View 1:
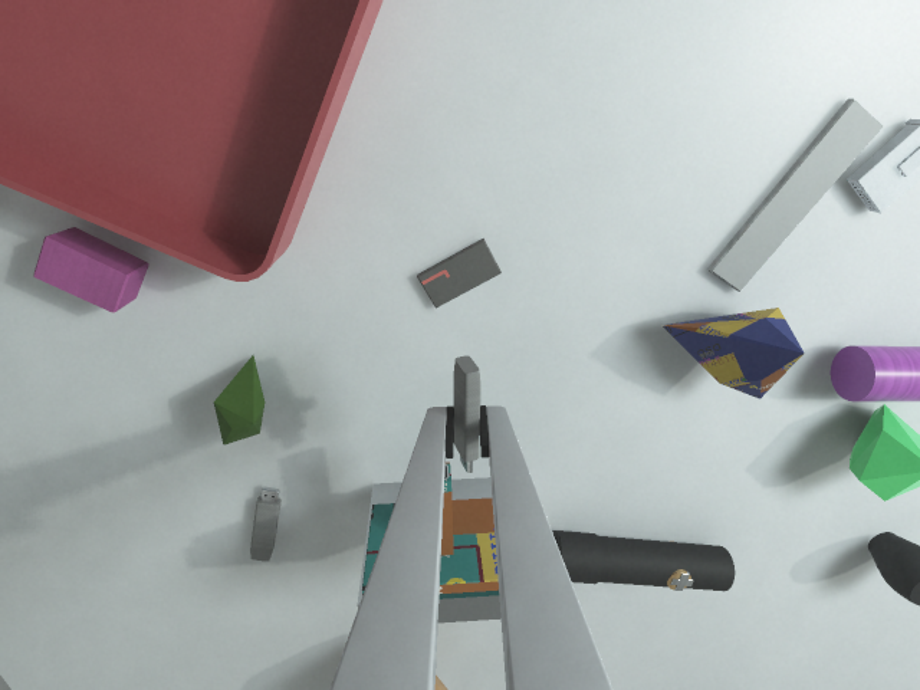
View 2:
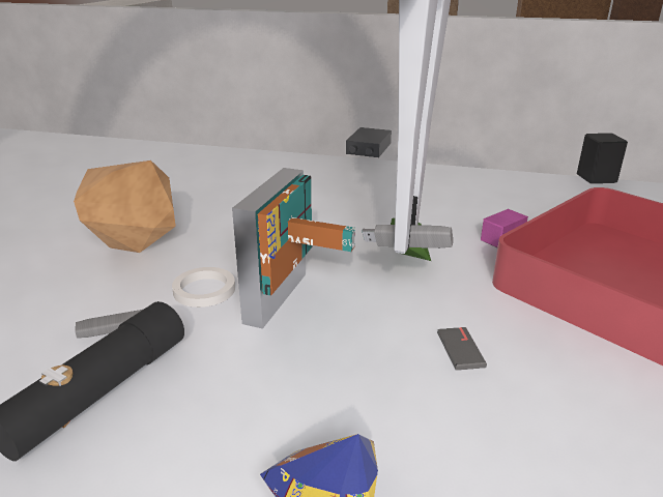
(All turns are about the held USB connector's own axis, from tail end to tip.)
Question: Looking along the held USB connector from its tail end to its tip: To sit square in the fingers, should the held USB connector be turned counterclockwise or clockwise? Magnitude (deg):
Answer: clockwise, 22 degrees
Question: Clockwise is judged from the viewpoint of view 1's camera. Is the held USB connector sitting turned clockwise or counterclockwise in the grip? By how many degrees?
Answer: counterclockwise, 22 degrees
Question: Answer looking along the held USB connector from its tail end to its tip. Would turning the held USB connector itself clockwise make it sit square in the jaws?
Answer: yes
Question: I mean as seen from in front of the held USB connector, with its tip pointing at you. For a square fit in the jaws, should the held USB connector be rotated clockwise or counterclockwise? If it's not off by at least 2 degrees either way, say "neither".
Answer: counterclockwise
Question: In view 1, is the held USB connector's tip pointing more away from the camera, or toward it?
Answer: away
